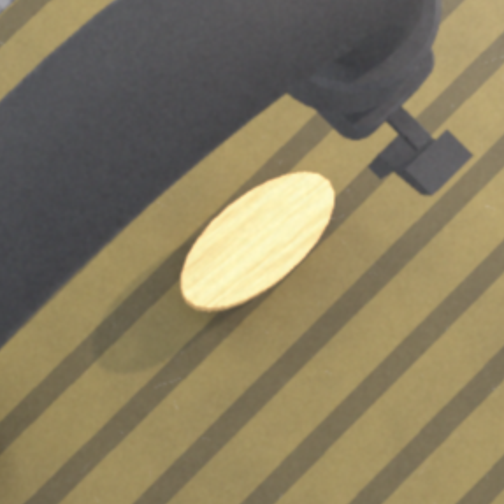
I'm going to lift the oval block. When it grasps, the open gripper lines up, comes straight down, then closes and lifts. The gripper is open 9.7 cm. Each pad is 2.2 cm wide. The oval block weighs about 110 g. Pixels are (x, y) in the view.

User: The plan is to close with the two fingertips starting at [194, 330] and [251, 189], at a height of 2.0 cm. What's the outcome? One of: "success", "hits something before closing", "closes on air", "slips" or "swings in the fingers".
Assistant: hits something before closing
